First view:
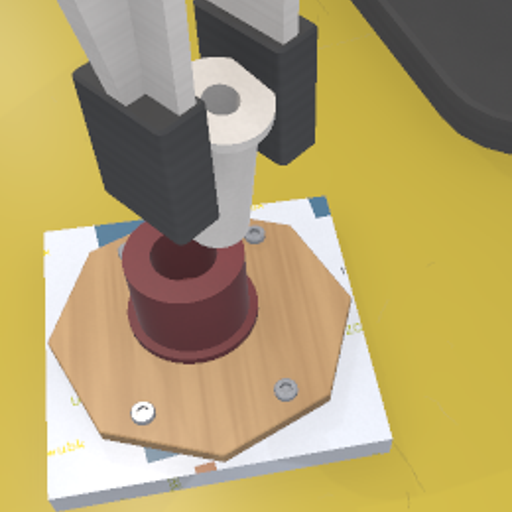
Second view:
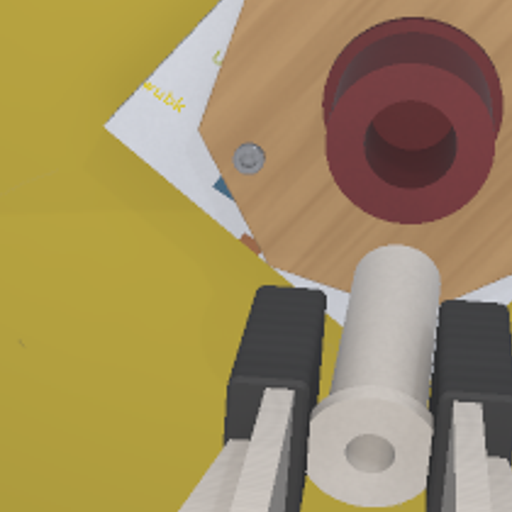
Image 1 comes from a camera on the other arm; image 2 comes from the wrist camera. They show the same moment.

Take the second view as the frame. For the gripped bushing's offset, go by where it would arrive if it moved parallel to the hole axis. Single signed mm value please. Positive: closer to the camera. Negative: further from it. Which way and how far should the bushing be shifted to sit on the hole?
12

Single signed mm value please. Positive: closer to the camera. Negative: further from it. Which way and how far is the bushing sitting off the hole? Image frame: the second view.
-12

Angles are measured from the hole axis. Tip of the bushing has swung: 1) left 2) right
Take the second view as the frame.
2

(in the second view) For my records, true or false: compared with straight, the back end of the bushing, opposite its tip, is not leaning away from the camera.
False

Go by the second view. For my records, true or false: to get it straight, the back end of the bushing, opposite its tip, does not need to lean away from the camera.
True

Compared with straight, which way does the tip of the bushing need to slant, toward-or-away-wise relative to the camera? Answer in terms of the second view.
Away from the camera
